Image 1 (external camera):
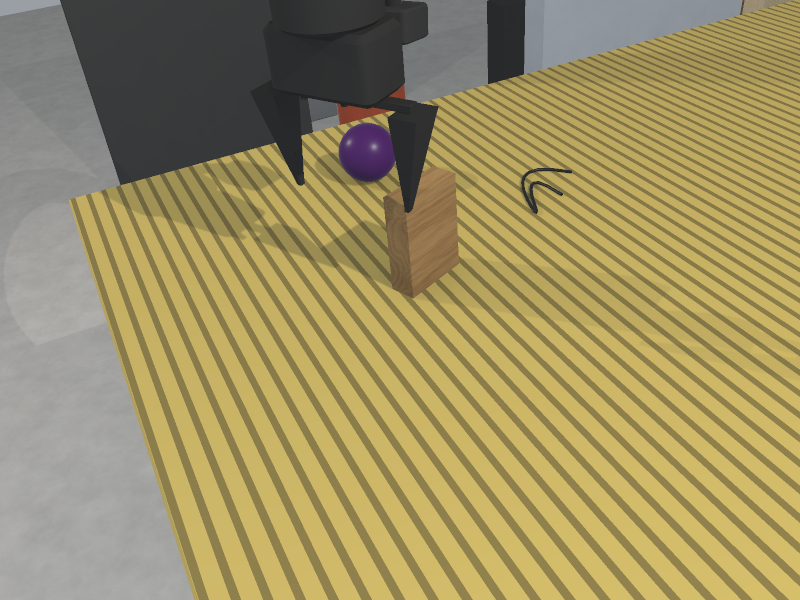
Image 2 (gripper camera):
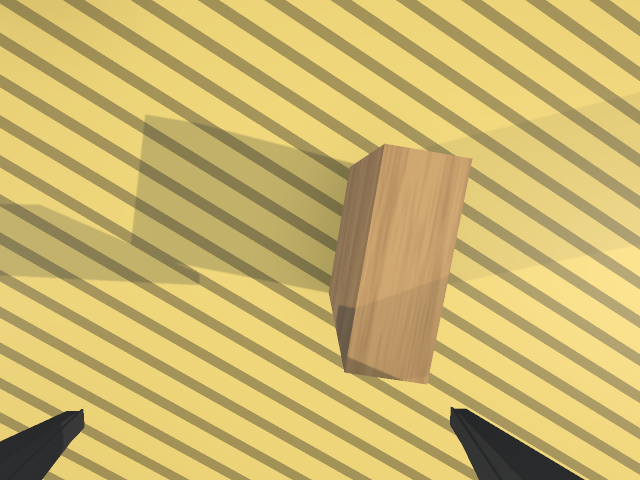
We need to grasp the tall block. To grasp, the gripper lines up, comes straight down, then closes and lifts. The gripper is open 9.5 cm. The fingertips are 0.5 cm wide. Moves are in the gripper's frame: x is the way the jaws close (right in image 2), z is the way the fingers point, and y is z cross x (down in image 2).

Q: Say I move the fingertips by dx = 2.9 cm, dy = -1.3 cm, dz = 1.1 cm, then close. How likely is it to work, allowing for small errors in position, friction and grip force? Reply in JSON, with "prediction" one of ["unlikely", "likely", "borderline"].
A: {"prediction": "likely"}

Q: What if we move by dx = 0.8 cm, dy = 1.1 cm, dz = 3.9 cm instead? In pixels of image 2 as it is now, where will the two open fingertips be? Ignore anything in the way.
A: [168, 385] and [432, 384]

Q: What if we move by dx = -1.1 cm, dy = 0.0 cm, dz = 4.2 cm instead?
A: [119, 353] and [380, 352]
